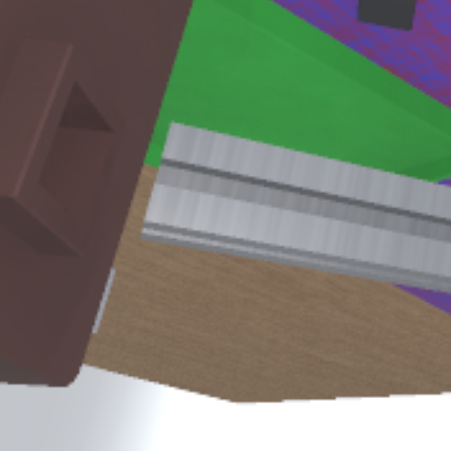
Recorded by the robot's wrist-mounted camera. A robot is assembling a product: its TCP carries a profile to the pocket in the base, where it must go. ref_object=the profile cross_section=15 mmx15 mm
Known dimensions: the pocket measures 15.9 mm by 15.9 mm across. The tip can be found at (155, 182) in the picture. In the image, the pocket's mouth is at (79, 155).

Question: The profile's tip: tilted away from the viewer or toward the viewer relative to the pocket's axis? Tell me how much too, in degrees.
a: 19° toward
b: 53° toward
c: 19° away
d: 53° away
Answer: a

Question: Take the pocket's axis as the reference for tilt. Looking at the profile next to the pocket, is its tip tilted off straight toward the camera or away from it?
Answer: Its tip is tilted off toward the camera.

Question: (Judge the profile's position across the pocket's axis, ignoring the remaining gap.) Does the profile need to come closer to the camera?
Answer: Yes.

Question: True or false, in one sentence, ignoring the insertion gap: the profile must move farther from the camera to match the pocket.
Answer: False, it must not move farther from the camera.

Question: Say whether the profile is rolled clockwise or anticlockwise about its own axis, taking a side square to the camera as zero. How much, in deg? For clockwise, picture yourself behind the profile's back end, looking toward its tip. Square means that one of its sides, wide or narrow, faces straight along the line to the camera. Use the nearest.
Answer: 13° clockwise

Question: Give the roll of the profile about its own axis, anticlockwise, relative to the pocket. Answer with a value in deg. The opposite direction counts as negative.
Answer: 8

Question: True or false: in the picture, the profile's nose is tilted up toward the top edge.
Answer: True

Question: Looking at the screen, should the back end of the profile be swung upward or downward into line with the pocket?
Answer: upward
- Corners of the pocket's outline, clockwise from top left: (74, 80), (114, 132), (83, 225), (37, 182)
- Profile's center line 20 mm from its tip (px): (292, 209)
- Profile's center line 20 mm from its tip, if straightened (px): (292, 194)
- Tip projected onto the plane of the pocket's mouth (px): (86, 175)
